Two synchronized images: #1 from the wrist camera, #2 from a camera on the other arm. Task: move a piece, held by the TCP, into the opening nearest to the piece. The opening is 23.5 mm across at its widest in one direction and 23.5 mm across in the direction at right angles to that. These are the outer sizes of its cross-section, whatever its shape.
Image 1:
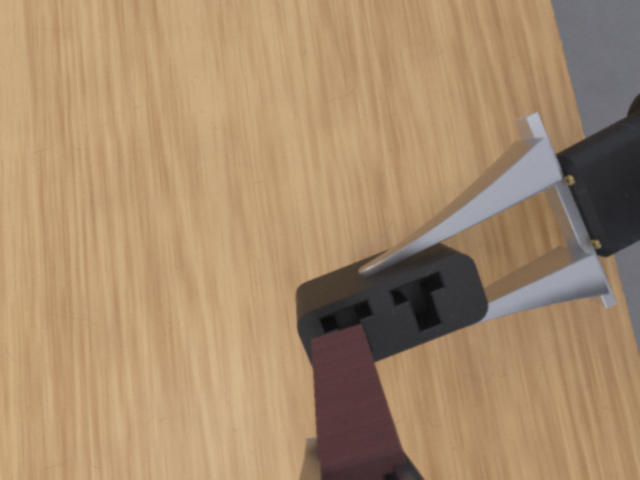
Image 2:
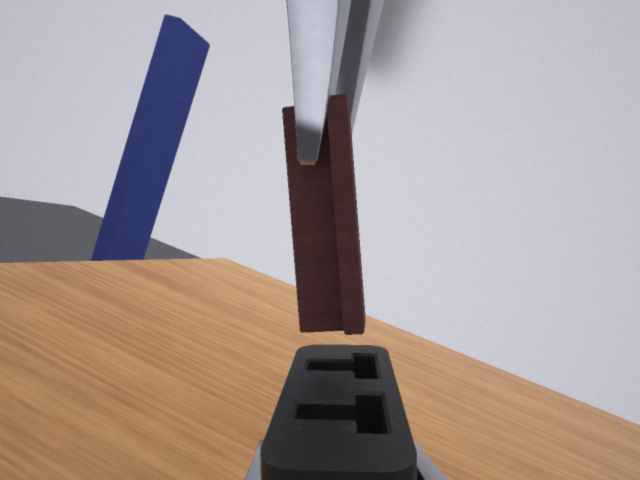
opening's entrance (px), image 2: (341, 364)
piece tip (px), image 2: (333, 328)

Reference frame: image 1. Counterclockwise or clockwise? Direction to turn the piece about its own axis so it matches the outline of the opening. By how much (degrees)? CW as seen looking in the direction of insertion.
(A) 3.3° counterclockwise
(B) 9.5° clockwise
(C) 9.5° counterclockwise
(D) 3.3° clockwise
A

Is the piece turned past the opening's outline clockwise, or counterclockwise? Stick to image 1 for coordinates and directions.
clockwise
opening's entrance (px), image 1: (352, 333)
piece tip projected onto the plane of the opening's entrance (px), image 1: (341, 344)
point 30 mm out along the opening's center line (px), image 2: (340, 277)
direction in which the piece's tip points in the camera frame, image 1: [-0.03, -0.25, 0.97]
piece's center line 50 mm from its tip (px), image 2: (322, 188)
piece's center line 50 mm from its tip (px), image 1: (358, 426)

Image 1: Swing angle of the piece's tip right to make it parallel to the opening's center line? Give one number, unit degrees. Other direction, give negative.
-2.6

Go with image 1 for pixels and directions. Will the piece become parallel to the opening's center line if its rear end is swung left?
no
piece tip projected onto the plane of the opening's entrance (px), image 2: (333, 358)

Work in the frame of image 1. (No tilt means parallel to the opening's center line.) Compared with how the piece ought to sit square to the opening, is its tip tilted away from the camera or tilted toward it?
Toward it

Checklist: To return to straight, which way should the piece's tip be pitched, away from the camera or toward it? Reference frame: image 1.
The tip should be pitched 4.1° away from the camera.

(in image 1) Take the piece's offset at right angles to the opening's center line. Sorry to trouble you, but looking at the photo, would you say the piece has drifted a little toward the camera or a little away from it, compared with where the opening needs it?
away

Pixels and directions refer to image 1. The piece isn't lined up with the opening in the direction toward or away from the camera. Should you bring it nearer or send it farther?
Nearer
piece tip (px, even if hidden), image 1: (343, 353)
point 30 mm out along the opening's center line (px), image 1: (362, 360)
